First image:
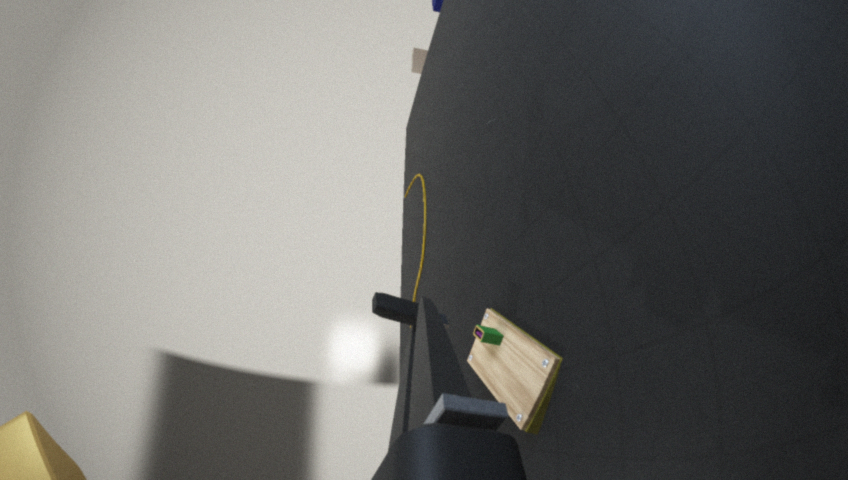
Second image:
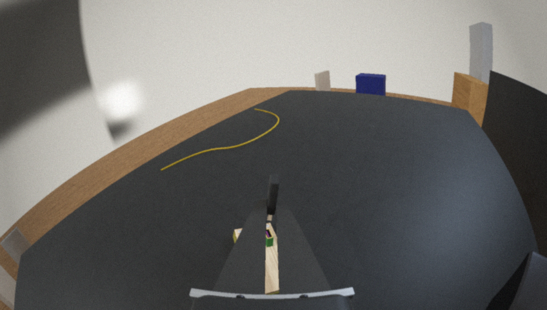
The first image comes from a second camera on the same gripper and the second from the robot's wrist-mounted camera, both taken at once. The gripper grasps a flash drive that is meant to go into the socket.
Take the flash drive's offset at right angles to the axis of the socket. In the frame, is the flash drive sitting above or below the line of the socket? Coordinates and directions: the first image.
Above
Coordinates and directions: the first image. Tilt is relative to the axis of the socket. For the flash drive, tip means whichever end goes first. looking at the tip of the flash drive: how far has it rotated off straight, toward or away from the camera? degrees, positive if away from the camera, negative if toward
+6°
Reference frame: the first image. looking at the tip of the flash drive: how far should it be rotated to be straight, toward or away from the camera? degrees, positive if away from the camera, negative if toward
-6°
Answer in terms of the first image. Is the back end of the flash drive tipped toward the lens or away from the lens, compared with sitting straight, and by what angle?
Toward the lens, 6°
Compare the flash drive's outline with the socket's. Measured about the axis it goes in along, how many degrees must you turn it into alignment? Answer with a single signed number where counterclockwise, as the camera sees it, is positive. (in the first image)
+18 degrees
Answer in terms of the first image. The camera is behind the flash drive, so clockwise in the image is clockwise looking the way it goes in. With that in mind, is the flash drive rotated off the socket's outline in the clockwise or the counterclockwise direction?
It's rotated off in the clockwise direction.
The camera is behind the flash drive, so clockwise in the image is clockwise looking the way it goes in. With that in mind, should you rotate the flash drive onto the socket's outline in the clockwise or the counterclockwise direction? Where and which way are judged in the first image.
Rotate it in the counterclockwise direction.
